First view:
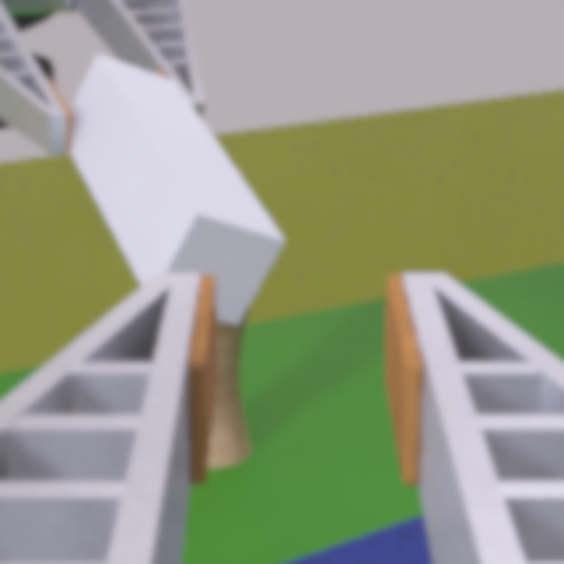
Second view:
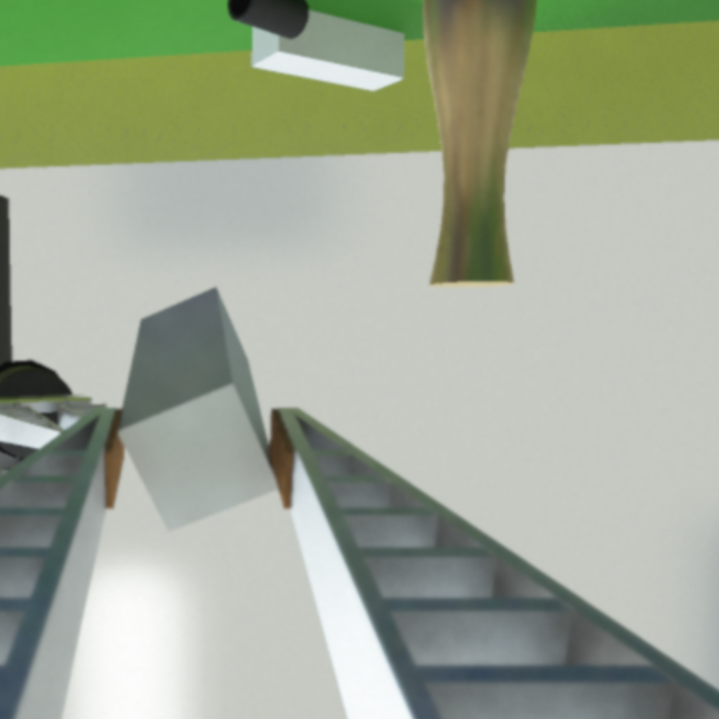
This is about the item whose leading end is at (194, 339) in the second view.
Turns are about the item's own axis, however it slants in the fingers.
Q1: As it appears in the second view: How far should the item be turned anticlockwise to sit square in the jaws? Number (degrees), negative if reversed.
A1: -24

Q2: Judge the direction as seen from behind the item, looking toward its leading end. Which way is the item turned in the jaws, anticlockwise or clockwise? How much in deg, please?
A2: anticlockwise, 24°

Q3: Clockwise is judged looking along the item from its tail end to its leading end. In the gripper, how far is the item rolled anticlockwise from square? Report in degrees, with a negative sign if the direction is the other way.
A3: 24
